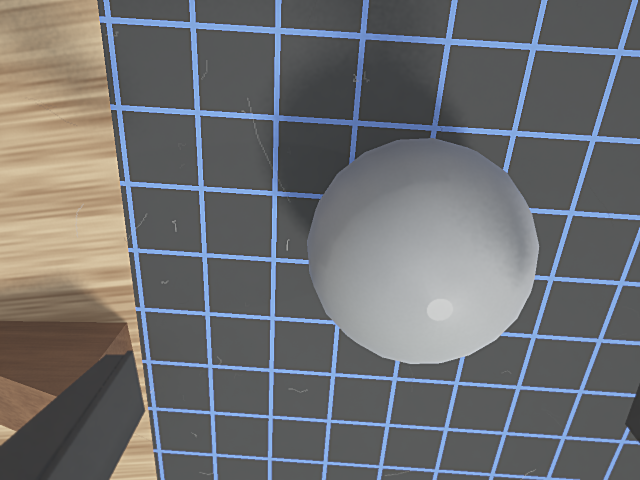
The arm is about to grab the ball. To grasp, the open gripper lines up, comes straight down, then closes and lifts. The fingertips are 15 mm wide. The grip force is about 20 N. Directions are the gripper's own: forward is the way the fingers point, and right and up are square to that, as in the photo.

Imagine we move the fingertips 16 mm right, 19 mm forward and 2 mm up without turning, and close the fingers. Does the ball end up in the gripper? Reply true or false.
false

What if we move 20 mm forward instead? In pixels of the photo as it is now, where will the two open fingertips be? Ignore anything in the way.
(174, 322) and (581, 330)
